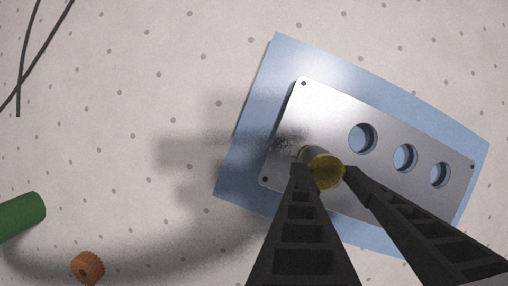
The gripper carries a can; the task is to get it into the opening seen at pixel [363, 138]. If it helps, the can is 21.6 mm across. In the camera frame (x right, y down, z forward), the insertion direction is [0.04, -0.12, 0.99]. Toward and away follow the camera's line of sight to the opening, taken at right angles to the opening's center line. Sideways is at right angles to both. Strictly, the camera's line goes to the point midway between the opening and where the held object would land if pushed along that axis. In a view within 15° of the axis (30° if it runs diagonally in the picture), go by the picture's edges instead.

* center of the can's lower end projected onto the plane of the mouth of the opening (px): (310, 157)
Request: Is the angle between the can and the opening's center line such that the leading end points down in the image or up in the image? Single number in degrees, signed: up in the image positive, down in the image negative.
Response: 0
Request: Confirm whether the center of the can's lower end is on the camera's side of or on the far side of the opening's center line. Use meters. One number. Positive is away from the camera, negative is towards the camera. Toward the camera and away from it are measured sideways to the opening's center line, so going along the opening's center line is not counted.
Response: -0.030
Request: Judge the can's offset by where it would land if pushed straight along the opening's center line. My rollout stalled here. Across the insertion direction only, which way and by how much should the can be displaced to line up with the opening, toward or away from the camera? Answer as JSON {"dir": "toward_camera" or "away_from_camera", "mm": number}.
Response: {"dir": "away_from_camera", "mm": 30}
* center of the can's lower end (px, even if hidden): (312, 159)
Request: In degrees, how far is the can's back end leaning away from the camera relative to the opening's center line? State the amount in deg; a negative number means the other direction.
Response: 0
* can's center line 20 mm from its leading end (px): (318, 165)
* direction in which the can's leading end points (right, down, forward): [0.04, -0.13, 0.99]
